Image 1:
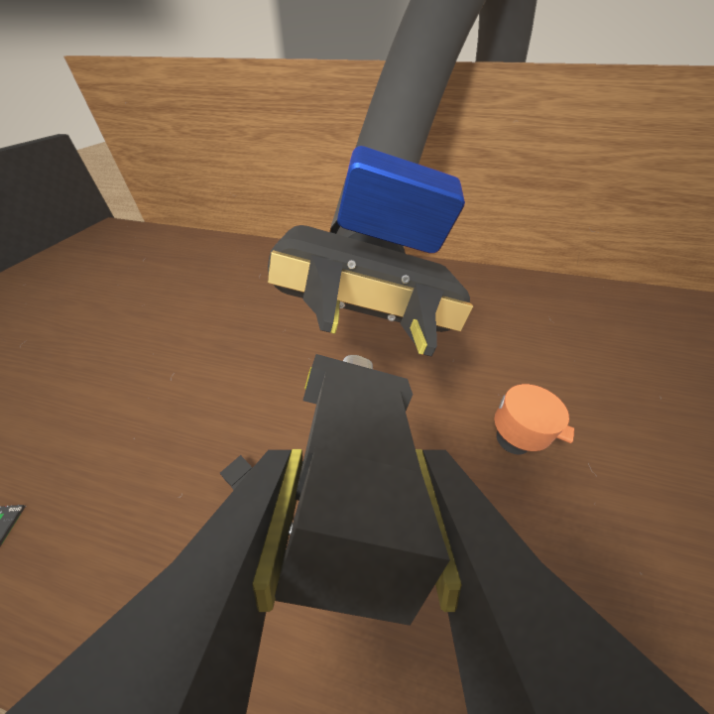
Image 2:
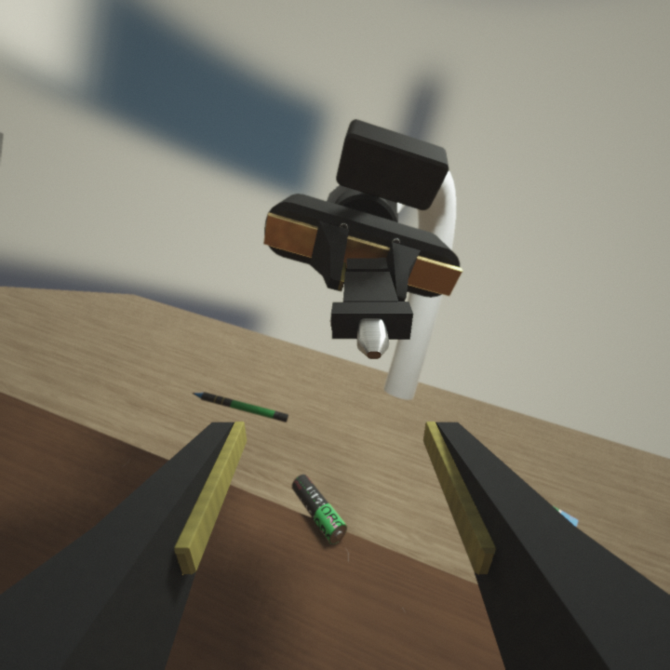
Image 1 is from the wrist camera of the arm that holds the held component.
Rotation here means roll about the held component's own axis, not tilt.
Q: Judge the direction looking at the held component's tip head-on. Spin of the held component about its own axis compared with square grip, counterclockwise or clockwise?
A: counterclockwise
